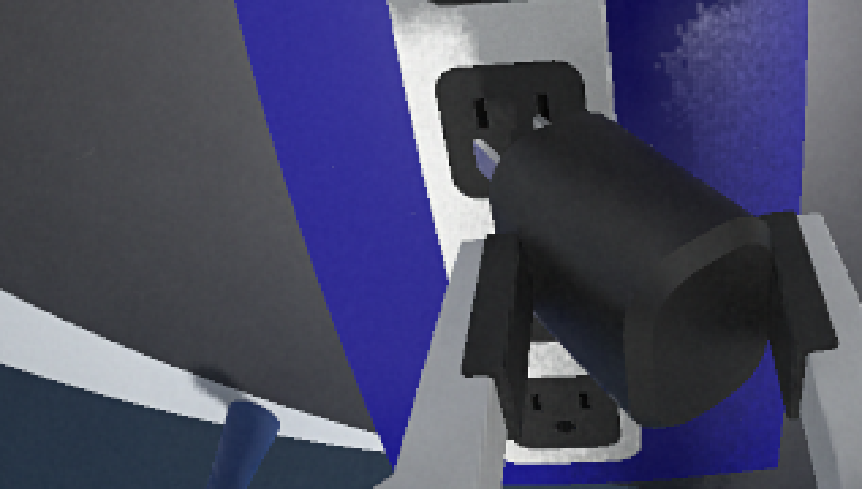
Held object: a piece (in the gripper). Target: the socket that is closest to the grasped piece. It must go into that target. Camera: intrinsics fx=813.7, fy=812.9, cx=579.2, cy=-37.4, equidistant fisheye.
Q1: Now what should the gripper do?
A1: Tilt the piece's back end 33 deg to the left and 9 deg further from the camera, pivoting on its tip. Move the piece 0.8 mm further from the camera. Then push it straight in.
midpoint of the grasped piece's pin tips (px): [511, 163]
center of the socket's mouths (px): [515, 134]
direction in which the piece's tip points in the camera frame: [-0.54, -0.25, 0.80]
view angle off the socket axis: 32 deg
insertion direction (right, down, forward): [0.02, -0.34, 0.94]
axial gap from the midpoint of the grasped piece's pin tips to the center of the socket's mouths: 11.8 mm
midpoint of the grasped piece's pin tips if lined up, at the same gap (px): [509, 166]
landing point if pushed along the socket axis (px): [516, 131]
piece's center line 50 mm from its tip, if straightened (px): [480, 355]
